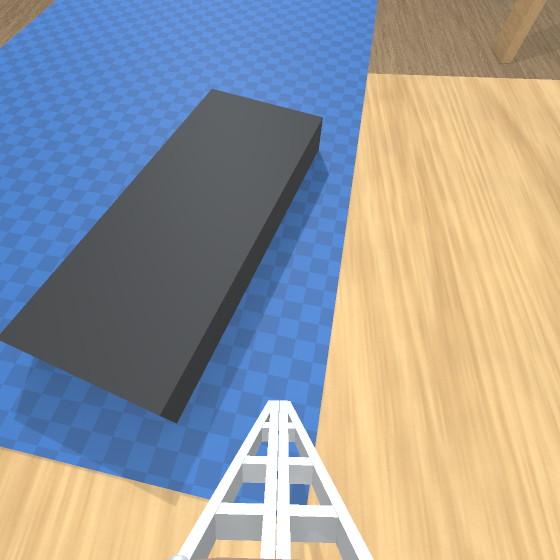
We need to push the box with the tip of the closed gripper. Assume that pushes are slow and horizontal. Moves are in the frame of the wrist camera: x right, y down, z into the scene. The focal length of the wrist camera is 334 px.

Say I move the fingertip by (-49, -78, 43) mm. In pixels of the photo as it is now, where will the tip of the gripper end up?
(187, 228)

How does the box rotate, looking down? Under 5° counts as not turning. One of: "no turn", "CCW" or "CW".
CW

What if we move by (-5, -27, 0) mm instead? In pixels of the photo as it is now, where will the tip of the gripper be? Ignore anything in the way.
(265, 339)

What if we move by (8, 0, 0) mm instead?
(299, 405)

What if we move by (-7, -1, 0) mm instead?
(260, 404)
